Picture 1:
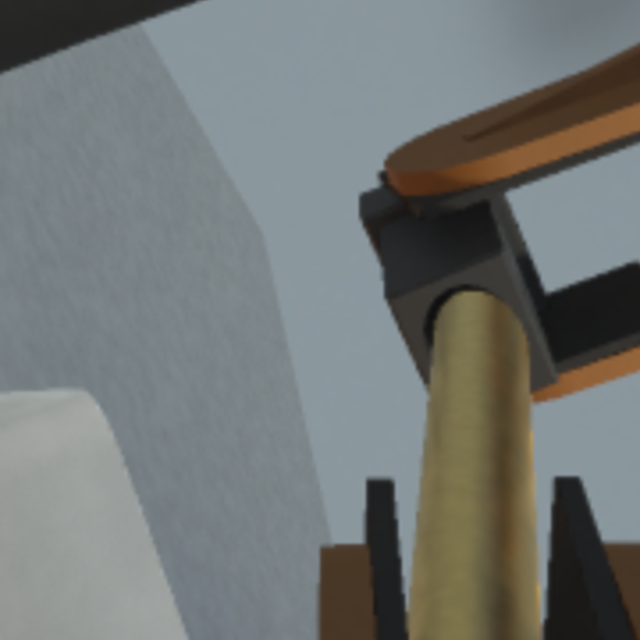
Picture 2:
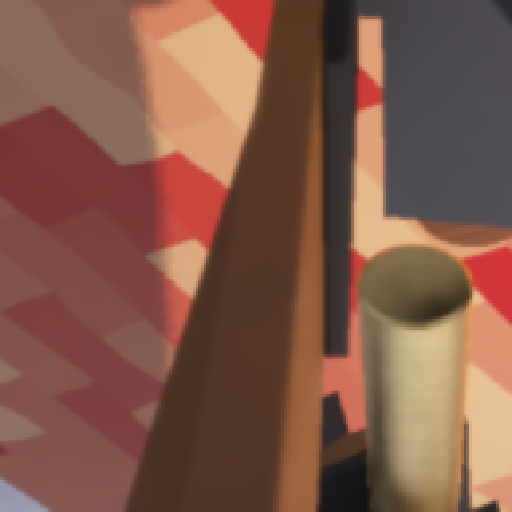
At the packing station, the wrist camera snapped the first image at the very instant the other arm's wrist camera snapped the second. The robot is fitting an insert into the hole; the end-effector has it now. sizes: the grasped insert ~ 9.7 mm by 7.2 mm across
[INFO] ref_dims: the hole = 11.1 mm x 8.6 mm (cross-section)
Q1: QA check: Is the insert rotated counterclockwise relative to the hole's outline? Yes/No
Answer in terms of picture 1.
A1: No
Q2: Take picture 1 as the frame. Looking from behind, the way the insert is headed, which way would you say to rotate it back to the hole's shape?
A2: Counterclockwise.
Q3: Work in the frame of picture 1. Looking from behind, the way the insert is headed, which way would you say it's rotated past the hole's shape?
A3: Clockwise.
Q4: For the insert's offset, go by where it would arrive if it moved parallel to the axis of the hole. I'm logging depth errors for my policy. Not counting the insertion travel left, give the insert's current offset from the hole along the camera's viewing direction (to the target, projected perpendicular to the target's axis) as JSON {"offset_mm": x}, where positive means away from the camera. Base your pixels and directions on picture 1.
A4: {"offset_mm": -5.2}
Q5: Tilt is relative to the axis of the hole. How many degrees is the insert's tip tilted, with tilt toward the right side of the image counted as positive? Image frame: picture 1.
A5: 5°
